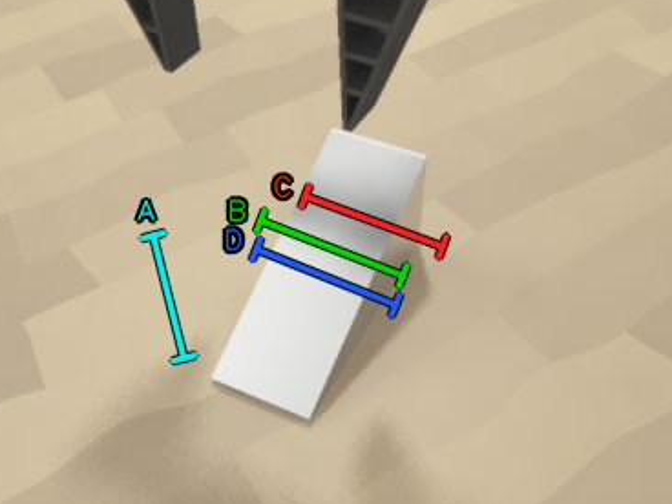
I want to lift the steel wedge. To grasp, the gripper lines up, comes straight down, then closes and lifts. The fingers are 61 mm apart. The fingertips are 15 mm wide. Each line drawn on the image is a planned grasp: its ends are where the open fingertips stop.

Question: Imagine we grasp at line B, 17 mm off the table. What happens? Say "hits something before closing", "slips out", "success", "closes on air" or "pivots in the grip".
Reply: success
